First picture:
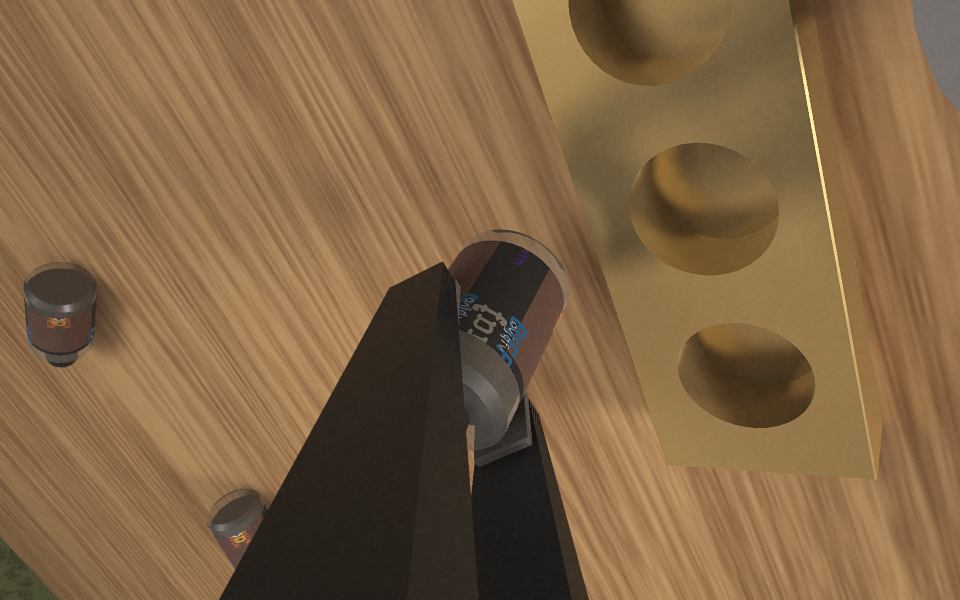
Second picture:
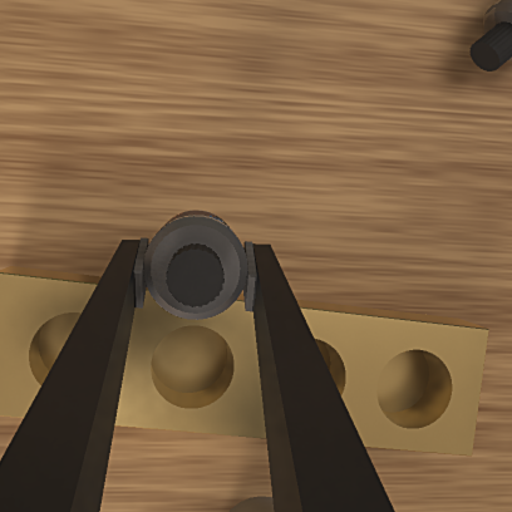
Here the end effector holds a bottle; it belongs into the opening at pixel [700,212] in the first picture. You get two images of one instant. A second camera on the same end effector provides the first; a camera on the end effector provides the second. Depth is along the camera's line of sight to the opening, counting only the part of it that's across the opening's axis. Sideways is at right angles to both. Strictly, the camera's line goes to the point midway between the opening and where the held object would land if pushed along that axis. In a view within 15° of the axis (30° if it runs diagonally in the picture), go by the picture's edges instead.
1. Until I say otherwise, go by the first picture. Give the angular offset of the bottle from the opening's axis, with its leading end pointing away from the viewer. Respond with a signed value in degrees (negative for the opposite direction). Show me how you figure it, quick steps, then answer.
Leading end at [515, 273]
20 mm back along its center line: [481, 333]
If it were straight, that would be at [472, 326]
The difference has a component of 1.6 px away from the viewer
At about 3.51 px/mm, that's 1.6 / 3.51 = 0.5 mm
Its rear end leans asin(0.5 / 20) = 1° that way, so its leading end points toward the viewer
So: -1
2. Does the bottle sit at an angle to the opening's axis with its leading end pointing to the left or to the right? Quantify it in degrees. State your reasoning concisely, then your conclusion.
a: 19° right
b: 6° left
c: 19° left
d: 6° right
Leading end at [515, 273]
20 mm back along its center line: [481, 333]
If it were straight, that would be at [472, 326]
The difference has a component of 10.8 px to the right
At about 5.09 px/mm, that's 10.8 / 5.09 = 2.1 mm
Its rear end leans asin(2.1 / 20) = 6° that way, so its leading end points to the left
So: b
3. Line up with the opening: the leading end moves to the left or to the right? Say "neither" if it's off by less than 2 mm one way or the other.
Right
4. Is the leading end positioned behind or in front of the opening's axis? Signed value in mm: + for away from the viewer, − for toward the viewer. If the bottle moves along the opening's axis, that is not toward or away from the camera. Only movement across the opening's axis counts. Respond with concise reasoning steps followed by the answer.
The first picture: leading end at [515, 273], opening at [700, 212]
The second picture: leading end at [196, 249], opening at [192, 367]
Let g be the gap along the axis, d the offset away from the first picture's camera, and s the offset to the right in the first picture
s ≈ -23.3 mm
In the first picture it looks 28.0 mm out along the axis: 0.5 g + 0.86 d + 0.14 s = 28.0
In the second picture it looks -33.7 mm out along the axis: 0.3 g - 0.9 d + 0.31 s = -33.7
Solving: g = 7.6 mm, d = 31.9 mm
So: 31.9
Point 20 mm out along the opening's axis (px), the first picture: [671, 265]
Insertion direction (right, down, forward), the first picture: [0.46, -0.54, 0.71]
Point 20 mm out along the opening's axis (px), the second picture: [199, 387]
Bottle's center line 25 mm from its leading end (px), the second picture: [195, 260]
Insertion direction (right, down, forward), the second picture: [-0.11, -0.02, 0.99]
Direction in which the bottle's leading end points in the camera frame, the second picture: [-0.01, -0.06, 1.00]
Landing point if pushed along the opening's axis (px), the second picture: [193, 247]
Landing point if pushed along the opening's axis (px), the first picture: [530, 255]
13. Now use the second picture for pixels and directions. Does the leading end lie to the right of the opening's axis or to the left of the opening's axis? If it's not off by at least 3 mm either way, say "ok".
ok
